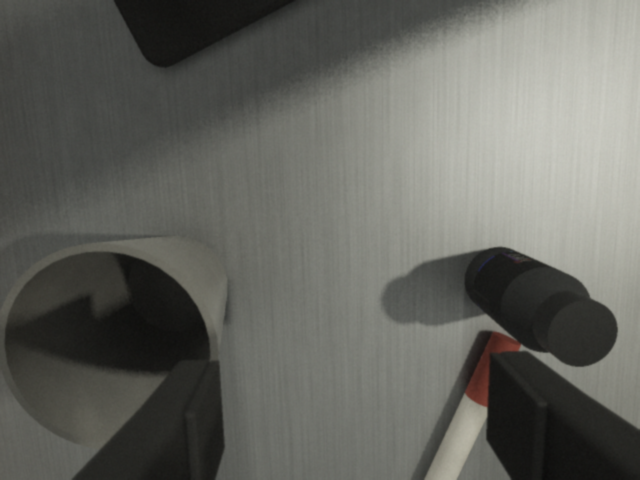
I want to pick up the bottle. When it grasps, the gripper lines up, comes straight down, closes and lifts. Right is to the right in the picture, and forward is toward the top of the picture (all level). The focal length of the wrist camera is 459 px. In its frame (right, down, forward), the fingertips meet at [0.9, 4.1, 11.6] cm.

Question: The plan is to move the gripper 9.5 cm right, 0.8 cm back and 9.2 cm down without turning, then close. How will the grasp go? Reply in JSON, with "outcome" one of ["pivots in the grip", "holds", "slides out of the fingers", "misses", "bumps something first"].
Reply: {"outcome": "holds"}

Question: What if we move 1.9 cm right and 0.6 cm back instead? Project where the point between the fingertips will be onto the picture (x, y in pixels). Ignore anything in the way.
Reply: [427, 420]
